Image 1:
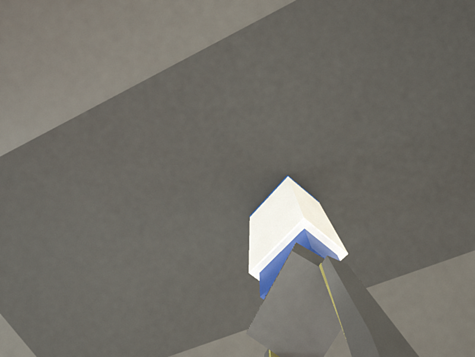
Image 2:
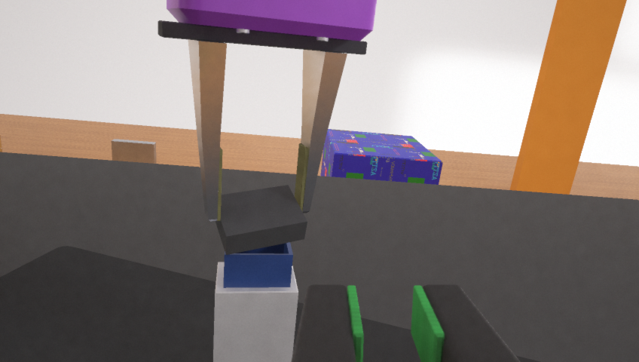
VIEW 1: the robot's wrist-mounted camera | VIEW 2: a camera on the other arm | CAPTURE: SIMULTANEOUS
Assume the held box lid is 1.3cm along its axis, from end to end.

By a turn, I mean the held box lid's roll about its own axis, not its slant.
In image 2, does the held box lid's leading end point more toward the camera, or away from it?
away
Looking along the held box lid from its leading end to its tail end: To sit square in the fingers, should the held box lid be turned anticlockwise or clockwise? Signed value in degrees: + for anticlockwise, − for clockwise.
1
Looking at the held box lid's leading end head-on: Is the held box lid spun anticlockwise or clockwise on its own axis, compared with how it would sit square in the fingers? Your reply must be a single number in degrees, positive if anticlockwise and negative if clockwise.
-1
